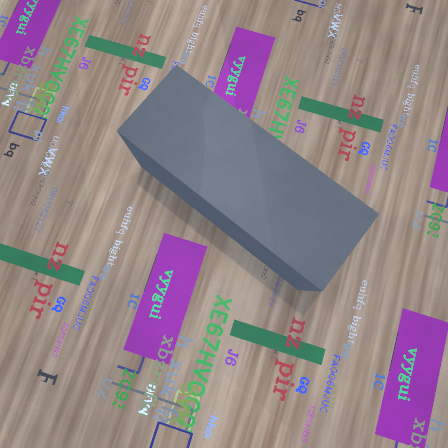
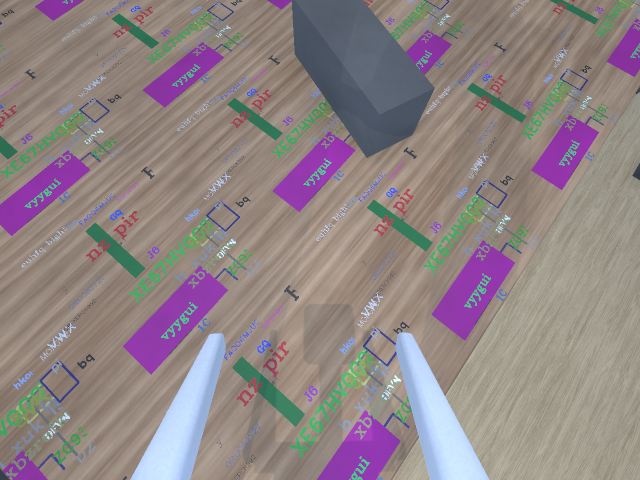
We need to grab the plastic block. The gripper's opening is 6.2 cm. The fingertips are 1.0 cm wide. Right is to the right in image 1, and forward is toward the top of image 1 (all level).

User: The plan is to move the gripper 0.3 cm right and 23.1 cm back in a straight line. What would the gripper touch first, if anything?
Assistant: Nothing
